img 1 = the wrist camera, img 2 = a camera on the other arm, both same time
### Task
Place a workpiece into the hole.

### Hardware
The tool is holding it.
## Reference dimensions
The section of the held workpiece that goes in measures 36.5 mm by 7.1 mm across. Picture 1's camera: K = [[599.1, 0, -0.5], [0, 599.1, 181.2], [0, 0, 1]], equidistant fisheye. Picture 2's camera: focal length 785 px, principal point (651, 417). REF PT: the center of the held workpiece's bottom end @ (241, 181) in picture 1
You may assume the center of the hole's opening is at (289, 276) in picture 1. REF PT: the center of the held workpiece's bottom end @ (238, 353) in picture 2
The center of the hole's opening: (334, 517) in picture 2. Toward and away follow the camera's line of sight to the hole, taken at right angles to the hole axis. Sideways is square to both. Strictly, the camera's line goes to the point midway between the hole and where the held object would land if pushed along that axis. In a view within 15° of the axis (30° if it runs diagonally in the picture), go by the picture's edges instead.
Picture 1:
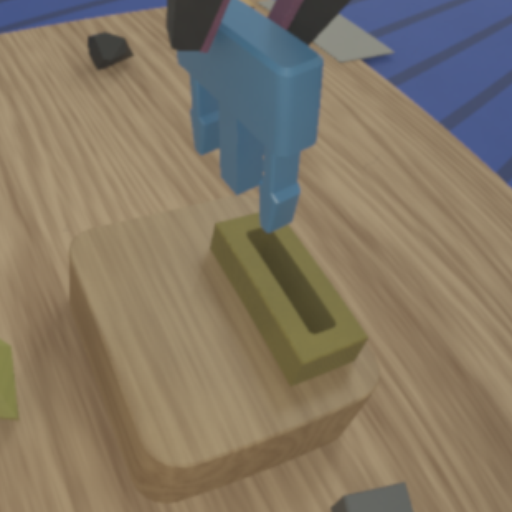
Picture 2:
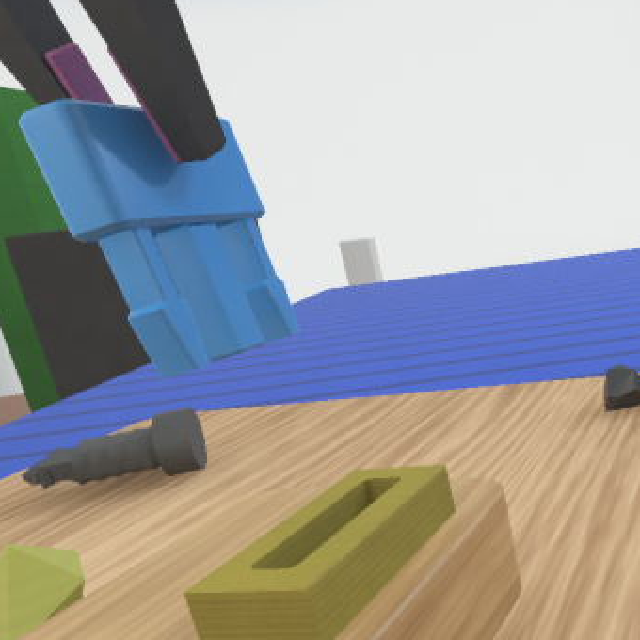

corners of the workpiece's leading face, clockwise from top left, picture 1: (193, 147), (217, 137), (294, 221), (267, 234)
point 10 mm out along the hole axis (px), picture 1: (299, 250)
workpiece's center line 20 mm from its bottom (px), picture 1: (241, 112)
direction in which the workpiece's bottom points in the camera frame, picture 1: [0.25, 0.72, 0.64]
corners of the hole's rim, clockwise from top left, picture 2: (245, 570), (365, 478), (404, 476), (293, 568)
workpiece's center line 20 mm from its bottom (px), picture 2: (191, 246)
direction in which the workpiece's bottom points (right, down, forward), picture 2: [0.28, 0.93, 0.25]
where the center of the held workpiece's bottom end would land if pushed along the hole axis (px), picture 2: (280, 502)
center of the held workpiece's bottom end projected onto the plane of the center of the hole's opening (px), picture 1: (220, 268)

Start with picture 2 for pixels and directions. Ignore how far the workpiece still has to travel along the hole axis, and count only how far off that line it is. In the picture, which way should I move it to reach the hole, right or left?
right

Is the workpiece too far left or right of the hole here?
left

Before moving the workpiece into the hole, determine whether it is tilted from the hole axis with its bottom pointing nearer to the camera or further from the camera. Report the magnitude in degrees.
6° nearer

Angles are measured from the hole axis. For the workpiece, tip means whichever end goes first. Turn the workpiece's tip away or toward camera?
away

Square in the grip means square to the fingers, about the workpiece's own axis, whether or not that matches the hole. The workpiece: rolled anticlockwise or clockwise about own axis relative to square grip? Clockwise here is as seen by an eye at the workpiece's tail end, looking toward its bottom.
anticlockwise

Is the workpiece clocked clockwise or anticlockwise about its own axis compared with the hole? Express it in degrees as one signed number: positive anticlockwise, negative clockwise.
4

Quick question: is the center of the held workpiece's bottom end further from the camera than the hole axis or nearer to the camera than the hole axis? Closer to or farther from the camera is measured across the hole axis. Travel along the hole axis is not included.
further

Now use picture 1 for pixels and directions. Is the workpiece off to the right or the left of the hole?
It's off to the left.

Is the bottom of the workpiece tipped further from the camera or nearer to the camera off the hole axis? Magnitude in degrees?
6° further

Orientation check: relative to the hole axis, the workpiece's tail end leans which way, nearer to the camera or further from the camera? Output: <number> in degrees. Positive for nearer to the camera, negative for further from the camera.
6
